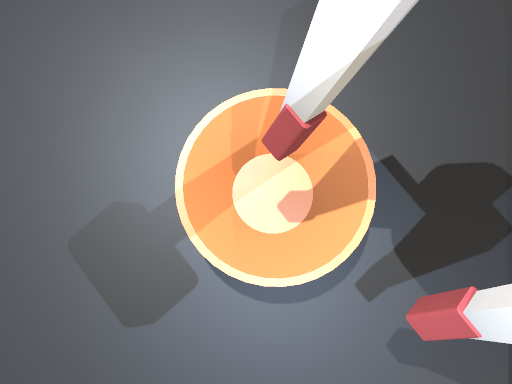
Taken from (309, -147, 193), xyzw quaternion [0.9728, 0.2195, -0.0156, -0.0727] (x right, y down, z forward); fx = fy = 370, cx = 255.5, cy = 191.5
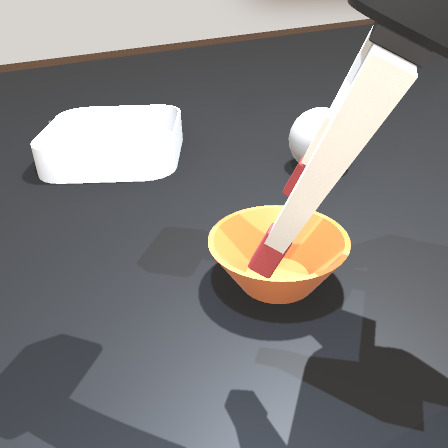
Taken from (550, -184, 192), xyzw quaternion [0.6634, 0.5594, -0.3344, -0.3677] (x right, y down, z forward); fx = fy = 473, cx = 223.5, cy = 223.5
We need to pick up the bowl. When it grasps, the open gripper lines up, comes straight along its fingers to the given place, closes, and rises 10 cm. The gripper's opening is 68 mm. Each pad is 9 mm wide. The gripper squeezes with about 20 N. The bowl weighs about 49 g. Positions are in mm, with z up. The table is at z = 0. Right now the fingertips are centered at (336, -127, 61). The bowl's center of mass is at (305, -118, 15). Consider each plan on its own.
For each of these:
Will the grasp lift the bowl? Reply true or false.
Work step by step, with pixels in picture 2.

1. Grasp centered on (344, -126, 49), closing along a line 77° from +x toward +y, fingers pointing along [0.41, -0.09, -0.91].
Open fingertips: (218, 251) and (345, 253)
Their height above the table: 49 mm
Way in: clear.
Between the pads: nothing. They close 16 mm short of it.
Answer: false

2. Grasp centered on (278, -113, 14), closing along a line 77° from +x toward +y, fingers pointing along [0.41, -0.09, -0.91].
Open fingertips: (225, 239) and (323, 240)
Their height above the table: 14 mm
Way in: clear.
The fingers overlap it by 22 mm from their tips.
They meet a corner or a slope.
That's too steep for friction to hold.
Answer: false
